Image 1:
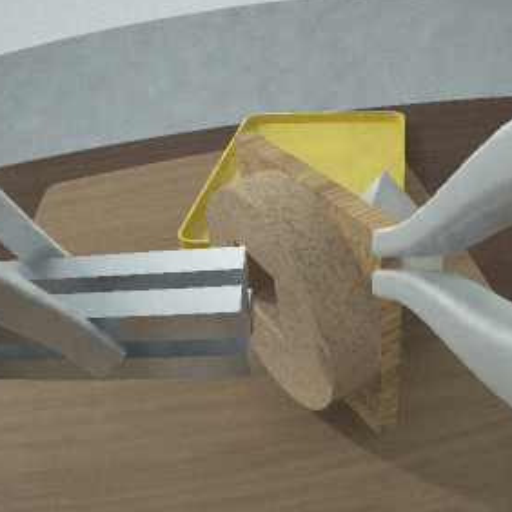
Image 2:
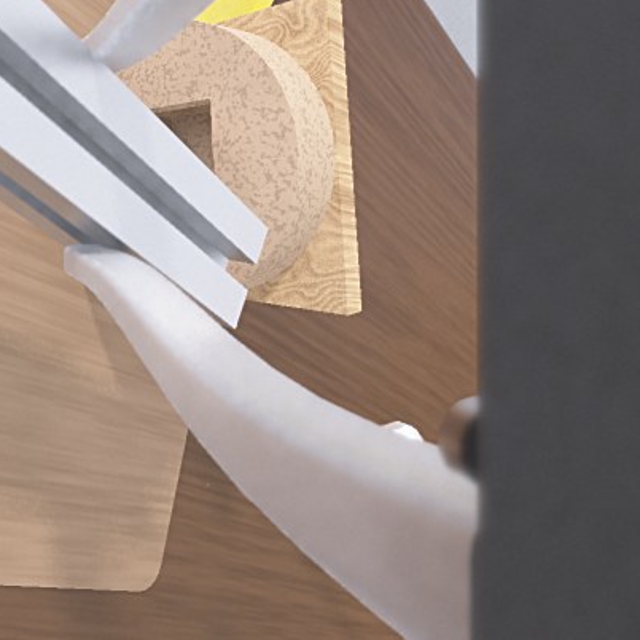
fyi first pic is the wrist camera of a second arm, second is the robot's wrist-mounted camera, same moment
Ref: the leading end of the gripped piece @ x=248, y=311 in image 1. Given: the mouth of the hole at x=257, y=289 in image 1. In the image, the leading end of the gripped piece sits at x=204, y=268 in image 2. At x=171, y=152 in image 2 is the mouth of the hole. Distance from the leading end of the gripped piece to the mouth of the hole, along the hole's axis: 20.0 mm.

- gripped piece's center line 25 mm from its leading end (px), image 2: x=156, y=228
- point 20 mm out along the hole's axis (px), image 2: x=132, y=152
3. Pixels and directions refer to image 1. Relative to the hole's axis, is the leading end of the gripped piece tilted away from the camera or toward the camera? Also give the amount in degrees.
23.0 degrees toward
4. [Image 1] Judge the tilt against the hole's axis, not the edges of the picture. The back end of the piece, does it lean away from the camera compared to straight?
Yes
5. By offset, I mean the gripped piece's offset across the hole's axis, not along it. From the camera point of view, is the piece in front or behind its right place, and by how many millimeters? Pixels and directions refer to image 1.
In front, 44 mm
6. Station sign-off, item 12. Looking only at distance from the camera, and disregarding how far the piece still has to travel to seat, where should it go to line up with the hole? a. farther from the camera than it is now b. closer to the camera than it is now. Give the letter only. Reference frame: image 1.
a
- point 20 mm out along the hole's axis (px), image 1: x=214, y=310
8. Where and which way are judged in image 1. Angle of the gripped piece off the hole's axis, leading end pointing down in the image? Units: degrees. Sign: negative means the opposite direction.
+22.5
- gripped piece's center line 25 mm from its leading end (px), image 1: x=172, y=314
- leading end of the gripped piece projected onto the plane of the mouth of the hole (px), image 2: x=243, y=262
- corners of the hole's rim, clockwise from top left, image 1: x=234, y=242, x=271, y=279, x=281, y=336, x=245, y=298
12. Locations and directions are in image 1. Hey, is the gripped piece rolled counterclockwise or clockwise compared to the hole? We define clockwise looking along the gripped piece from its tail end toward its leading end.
clockwise
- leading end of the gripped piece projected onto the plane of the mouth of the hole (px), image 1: x=300, y=286
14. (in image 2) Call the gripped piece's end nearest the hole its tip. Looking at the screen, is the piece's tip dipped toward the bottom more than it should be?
Yes
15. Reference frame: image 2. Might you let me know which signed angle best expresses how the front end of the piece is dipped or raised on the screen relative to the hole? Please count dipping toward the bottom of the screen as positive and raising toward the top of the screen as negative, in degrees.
+31.4°
